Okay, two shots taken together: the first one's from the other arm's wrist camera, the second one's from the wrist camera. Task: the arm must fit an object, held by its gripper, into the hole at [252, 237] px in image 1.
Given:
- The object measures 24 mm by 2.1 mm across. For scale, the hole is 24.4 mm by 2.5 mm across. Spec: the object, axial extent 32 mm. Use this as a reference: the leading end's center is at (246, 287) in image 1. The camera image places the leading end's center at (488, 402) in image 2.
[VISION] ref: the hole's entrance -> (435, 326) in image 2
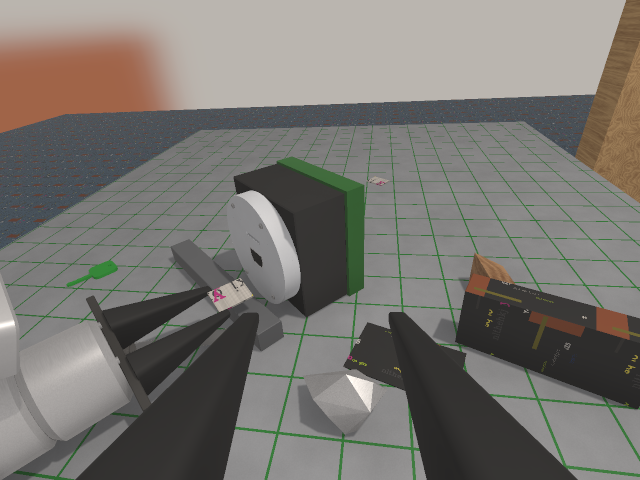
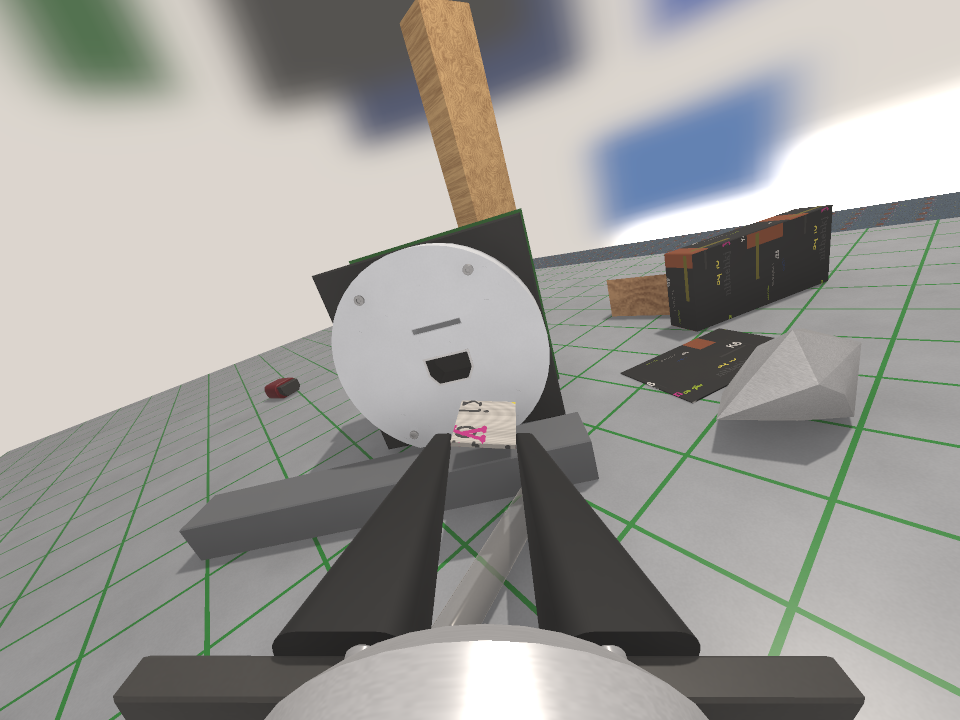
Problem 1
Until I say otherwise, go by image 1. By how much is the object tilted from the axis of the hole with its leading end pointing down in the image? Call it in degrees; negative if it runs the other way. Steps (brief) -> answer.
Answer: Leading end at (246, 287)
30 mm back along its center line: (215, 302)
If it were straight, that would be at (215, 302)
The difference has a component of 0.0 px up in the image
At about 1.17 px/mm, that's 0.0 / 1.17 = 0.0 mm
Its tail end leans asin(0.0 / 30) = 0° that way
=> 0
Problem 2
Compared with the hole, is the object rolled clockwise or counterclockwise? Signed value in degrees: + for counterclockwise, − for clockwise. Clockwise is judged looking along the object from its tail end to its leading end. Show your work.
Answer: Across its leading end, its midline runs from (240, 278) to (253, 296)
Matched to the hole, that would run from (240, 281) to (253, 293)
So it's rolled about 15° clockwise
=> -15
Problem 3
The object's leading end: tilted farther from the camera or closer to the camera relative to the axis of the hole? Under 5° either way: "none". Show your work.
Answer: If it were straight, the object would be seen about 75° from end-on
It's seen about 75° from end-on
Its tail end leans 75 - 75 = 0°
=> none
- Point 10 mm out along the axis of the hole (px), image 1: (243, 241)
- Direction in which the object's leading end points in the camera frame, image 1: [0.79, -0.36, 0.49]
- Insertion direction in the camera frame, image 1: [0.79, -0.36, 0.49]
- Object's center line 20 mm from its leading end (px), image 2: (485, 427)
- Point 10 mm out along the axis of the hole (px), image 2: (431, 333)
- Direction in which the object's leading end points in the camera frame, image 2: [0.09, -0.37, 0.92]
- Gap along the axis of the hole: 22.2 mm
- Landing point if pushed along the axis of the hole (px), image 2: (491, 381)
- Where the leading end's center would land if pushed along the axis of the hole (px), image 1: (268, 277)
